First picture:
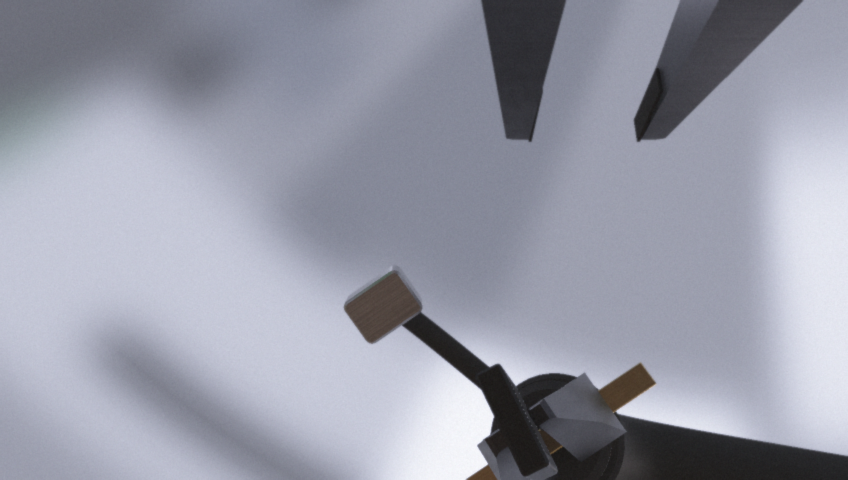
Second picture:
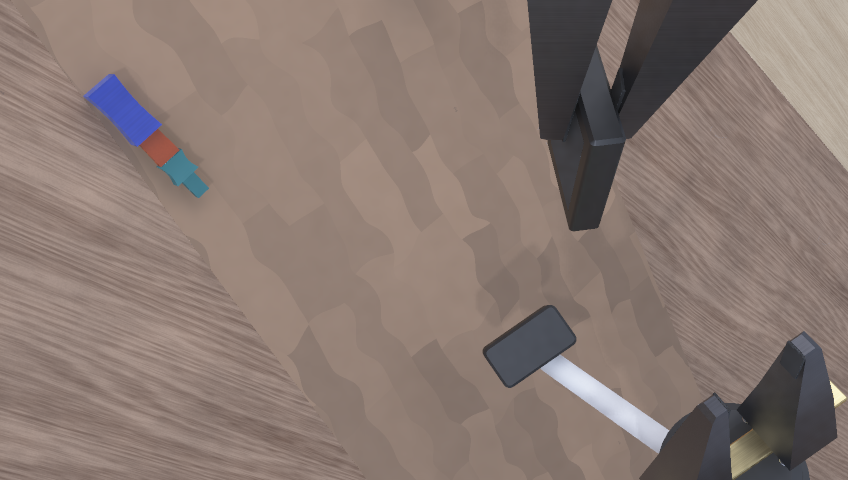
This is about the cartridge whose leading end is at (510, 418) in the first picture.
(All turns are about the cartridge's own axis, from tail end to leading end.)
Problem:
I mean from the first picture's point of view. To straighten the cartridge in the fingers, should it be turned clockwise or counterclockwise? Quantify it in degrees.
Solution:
6.8° counterclockwise
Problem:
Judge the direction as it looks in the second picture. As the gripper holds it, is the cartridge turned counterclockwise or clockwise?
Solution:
Counterclockwise
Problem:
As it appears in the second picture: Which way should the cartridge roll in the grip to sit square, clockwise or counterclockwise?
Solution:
Clockwise
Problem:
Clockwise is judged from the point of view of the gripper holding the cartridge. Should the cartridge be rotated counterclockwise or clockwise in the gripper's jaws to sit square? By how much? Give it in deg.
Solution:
6.8° clockwise
